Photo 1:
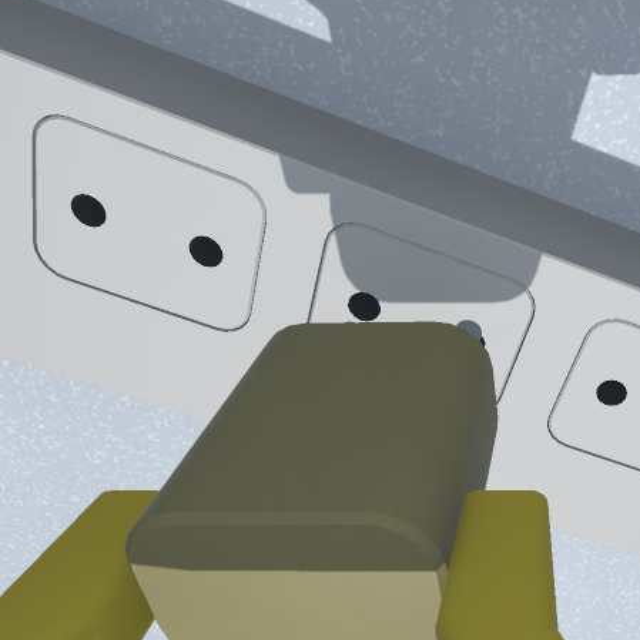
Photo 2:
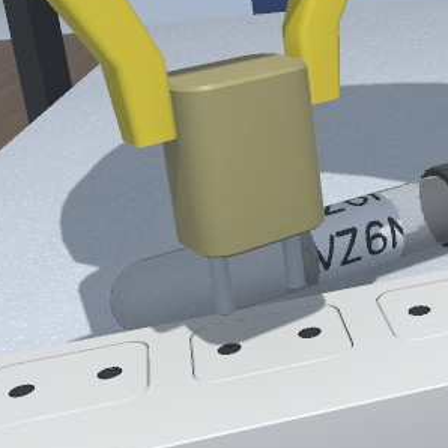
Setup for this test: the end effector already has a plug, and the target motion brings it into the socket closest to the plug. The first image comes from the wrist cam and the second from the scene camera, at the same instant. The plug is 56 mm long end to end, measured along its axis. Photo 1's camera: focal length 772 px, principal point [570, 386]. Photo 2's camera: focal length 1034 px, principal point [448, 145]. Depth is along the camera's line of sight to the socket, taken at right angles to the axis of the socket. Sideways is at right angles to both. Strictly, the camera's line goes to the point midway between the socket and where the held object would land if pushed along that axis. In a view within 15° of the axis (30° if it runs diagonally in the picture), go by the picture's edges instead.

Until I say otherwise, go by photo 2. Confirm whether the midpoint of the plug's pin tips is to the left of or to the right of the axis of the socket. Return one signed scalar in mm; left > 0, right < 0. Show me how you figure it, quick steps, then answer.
Leading end at [261, 299], socket at [269, 340]
Gap along the axis ≈ 9.0 mm
Pushed straight in, it lands at [267, 333]
Its miss has a component of 1.7 px left
Scale that way ≈ 4.28 px/mm
Offset = 1.7 / 4.28 = 0.4 mm
Final answer: 0.4
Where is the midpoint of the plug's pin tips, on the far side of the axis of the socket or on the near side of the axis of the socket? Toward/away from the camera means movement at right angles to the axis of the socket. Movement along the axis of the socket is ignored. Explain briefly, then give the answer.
Photo 2: leading end at [261, 299], socket at [269, 340]
Photo 1: leading end at [410, 331], socket at [417, 325]
Let g be the gap along the axis, d the offset away from photo 2's camera, and s the offset to the right in photo 2
s ≈ -0.4 mm
In photo 2 it looks 9.9 mm out along the axis: 0.9 g + 0.44 d = 9.9
In photo 1 it looks 1.3 mm out along the axis: 0.52 g - 0.85 d - 0.05 s = 1.3
Solving: g = 9.0 mm, d = 4.0 mm
Final answer: far side
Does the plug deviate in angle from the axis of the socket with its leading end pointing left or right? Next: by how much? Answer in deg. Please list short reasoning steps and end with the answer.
Leading end at [261, 299]
50 mm back along its center line: [233, 95]
If it were straight, that would be at [231, 95]
The difference has a component of 2.5 px right
At about 4.56 px/mm, that's 2.5 / 4.56 = 0.5 mm
Its tail end leans asin(0.5 / 50) = 1° that way, so its leading end points left
Final answer: left, 1°
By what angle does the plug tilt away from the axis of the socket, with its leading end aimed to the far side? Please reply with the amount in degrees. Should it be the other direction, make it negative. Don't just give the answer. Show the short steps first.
Leading end at [261, 299]
50 mm back along its center line: [233, 95]
If it were straight, that would be at [231, 95]
The difference has a component of 0.0 px to the far side
At about 1.01 px/mm, that's 0.0 / 1.01 = 0.0 mm
Its tail end leans asin(0.0 / 50) = 0° that way
Final answer: 0
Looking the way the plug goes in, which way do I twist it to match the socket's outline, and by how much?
Clockwise, 23°
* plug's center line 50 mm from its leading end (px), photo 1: [312, 558]
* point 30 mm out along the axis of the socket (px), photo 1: [372, 426]
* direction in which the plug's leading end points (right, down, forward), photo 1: [0.04, -0.55, 0.84]
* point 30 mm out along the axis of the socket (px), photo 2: [252, 222]
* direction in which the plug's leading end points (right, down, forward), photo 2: [0.07, 0.95, 0.29]
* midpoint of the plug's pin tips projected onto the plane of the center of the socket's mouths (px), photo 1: [422, 305]
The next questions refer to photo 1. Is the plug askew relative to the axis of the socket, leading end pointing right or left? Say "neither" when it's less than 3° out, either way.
neither
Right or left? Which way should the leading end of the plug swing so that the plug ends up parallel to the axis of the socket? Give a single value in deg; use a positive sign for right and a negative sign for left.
1
